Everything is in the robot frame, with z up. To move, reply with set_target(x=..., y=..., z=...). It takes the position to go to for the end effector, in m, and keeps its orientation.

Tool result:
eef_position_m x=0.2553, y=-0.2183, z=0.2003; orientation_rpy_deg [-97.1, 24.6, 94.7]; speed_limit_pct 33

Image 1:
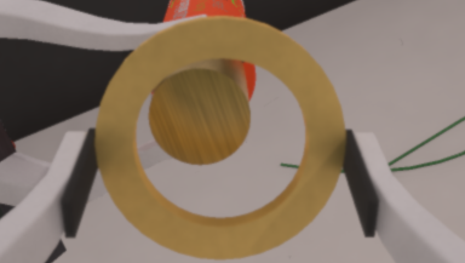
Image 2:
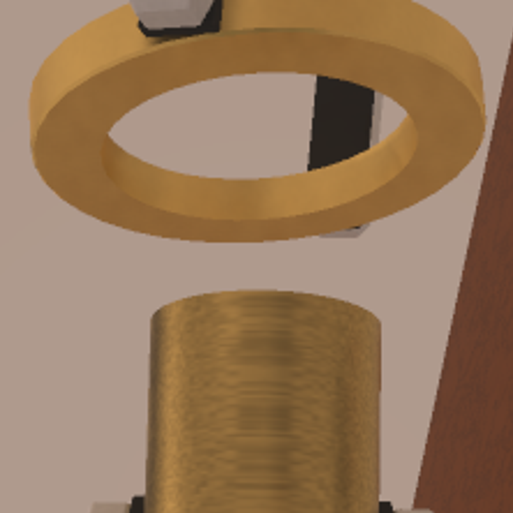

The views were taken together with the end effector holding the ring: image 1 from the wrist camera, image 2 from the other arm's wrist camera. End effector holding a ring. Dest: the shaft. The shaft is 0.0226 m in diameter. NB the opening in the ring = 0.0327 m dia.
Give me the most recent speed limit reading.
33%

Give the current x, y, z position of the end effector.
x=0.2553, y=-0.2183, z=0.2003
